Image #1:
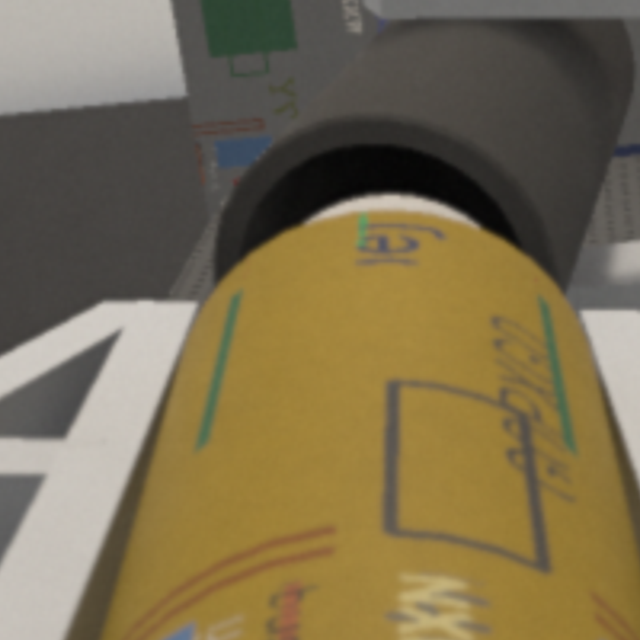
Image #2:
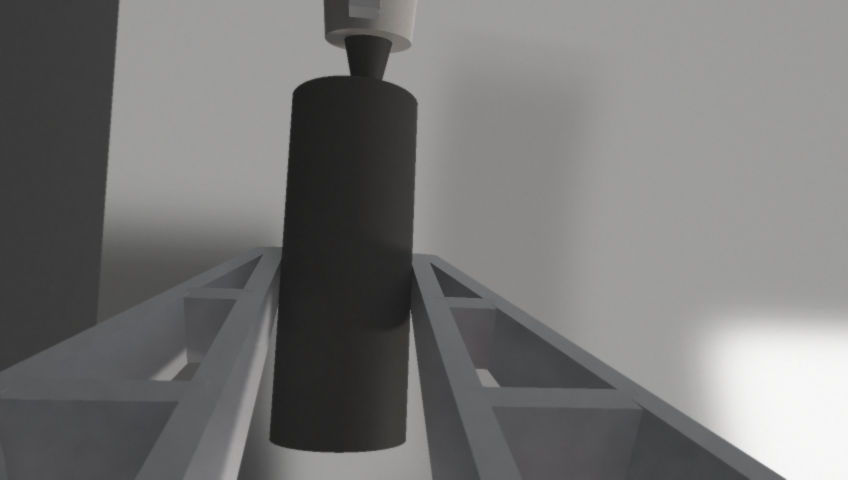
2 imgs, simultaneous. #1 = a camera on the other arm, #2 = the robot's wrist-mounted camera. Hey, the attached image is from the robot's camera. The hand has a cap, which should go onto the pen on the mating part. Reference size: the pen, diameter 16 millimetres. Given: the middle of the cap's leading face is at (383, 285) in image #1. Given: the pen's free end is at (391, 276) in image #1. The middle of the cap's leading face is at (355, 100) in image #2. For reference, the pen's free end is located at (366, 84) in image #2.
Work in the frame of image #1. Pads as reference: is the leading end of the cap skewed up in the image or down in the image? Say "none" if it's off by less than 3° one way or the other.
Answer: none

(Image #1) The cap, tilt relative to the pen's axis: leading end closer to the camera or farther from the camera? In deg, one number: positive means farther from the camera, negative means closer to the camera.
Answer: 0

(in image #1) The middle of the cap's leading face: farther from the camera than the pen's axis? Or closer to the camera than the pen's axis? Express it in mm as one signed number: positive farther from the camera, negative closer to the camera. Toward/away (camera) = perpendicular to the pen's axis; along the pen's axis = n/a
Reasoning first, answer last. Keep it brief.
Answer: Image #1: leading end at (383, 285), pen at (391, 276)
Image #2: leading end at (355, 100), pen at (366, 84)
Let g be the gap along the axis, d the offset away from image #1's camera, and s the offset to the right in image #1
s ≈ -0.5 mm
In image #1 it looks -0.5 mm out along the axis: 0.35 g - 0.94 d - 0.01 s = -0.5
In image #2 it looks 2.7 mm out along the axis: 0.98 g - 0.2 s = 2.7
Solving: g = 2.7 mm, d = 1.5 mm
Final answer: +1.5

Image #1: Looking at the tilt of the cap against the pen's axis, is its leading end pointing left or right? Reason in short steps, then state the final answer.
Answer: Leading end at (383, 285)
50 mm back along its center line: (506, 82)
If it were straight, that would be at (390, 73)
The difference has a component of 116.6 px right
At about 11.99 px/mm, that's 116.6 / 11.99 = 9.7 mm
Its rear end leans asin(9.7 / 50) = 11° that way, so its leading end points left
Final answer: left

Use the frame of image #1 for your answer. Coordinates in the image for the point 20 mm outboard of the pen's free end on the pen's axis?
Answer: (394, 172)

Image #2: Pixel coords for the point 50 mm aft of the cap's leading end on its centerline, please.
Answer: (340, 408)

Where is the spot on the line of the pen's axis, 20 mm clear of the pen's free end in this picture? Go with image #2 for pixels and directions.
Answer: (360, 204)

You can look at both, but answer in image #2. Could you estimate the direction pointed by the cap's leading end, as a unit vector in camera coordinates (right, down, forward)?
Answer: [0.03, -0.99, 0.14]

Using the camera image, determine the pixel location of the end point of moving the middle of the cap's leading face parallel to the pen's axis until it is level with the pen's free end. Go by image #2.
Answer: (356, 84)

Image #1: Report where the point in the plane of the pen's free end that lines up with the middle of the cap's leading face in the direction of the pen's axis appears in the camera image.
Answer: (382, 301)

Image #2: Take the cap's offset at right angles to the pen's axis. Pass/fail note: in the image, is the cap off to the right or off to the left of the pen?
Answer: Off to the left

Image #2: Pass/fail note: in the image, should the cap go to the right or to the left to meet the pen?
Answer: To the right
